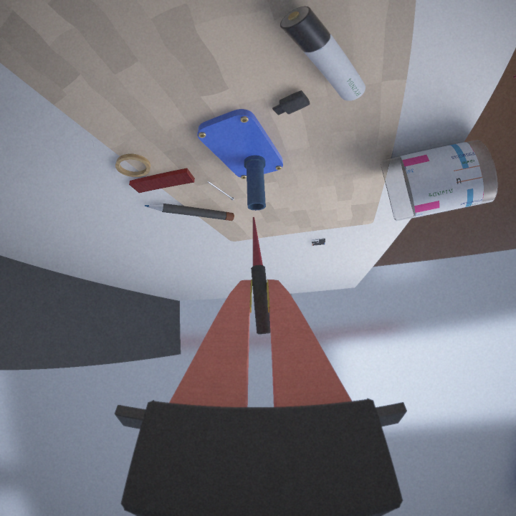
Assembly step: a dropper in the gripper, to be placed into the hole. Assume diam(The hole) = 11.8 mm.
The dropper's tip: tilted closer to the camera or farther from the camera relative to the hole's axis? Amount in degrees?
0°
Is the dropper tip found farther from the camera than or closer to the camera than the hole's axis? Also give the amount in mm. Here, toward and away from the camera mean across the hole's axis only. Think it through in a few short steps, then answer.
Tip at [253, 217], hole at [256, 206]
Gap along the axis ≈ 10.3 mm
Pushed straight in, it lands at [253, 205]
Its miss has a component of 1.4 px closer to the camera
Scale that way ≈ 0.54 px/mm
Offset = 1.4 / 0.54 = 2.6 mm
Answer: Closer, 2.6 mm
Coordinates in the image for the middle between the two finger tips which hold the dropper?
[259, 281]
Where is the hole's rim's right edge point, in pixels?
[264, 206]
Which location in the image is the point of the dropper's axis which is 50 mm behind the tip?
[259, 280]
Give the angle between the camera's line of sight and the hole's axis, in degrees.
65°
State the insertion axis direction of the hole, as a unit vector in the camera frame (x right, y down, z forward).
[-0.05, -0.96, 0.26]
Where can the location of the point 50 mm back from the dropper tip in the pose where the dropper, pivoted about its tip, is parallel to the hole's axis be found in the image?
[256, 280]
